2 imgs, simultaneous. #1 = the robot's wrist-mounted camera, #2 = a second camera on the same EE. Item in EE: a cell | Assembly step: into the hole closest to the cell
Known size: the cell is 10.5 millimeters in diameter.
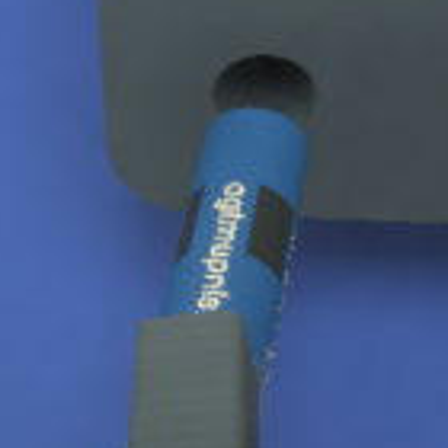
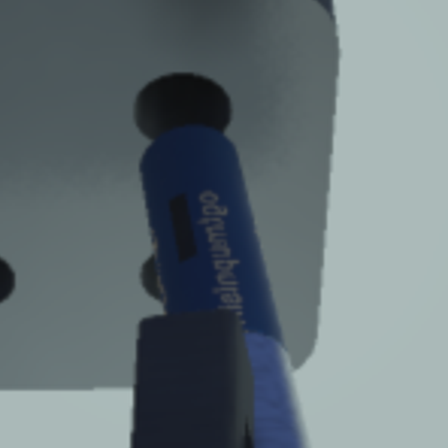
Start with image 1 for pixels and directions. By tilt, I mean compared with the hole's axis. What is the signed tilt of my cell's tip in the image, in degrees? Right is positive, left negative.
7.1°
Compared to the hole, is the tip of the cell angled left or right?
Right.
